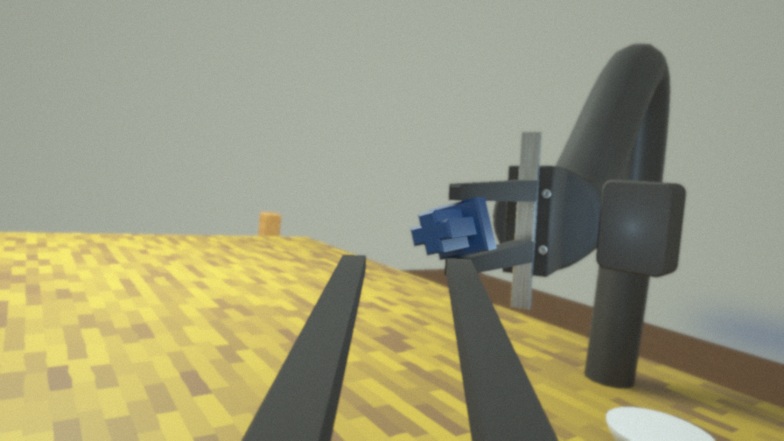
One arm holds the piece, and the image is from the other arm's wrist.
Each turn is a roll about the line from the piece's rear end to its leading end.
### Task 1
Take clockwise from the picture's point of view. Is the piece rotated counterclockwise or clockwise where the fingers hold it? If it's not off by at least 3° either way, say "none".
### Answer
counterclockwise
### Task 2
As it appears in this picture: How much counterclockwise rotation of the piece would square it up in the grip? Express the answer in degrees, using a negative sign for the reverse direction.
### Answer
-17
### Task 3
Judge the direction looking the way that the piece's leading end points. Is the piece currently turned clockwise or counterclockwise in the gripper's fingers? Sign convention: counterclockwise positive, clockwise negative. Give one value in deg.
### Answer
-17
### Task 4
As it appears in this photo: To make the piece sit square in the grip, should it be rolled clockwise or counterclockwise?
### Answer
clockwise
